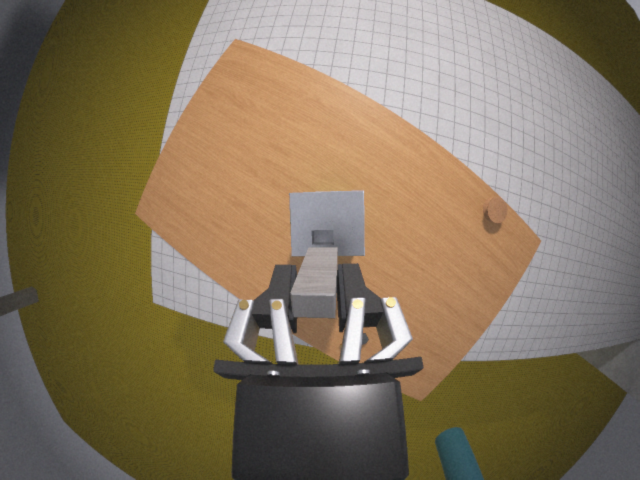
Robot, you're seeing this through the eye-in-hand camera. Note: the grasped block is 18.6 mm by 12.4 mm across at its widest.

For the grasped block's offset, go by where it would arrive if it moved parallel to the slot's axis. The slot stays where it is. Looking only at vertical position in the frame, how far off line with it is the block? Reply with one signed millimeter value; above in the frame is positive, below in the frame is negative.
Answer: -3.5 mm

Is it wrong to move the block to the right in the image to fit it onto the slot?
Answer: Yes

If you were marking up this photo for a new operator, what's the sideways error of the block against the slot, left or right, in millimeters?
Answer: Right, 5.9 mm

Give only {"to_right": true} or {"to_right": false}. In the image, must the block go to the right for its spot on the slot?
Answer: {"to_right": false}

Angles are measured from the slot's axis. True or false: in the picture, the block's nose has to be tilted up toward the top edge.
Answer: False

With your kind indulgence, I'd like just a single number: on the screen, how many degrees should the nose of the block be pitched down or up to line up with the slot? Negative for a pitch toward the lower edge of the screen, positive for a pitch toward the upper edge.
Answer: -8°

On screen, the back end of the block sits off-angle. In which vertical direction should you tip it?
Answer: Up
